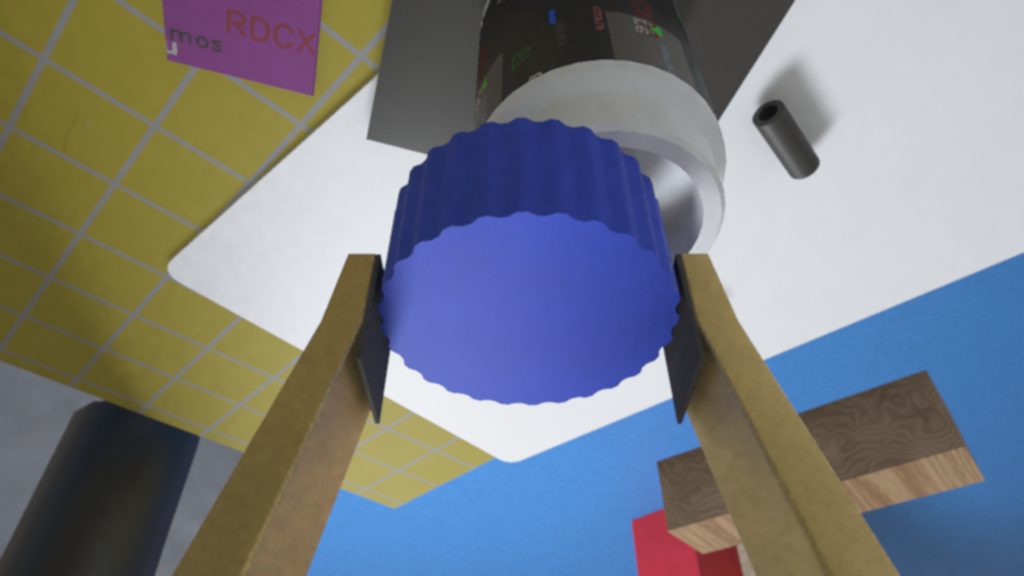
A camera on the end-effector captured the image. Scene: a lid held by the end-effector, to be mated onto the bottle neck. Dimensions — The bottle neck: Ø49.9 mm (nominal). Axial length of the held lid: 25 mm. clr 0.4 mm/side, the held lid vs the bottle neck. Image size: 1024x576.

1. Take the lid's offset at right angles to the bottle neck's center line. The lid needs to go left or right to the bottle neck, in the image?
Right
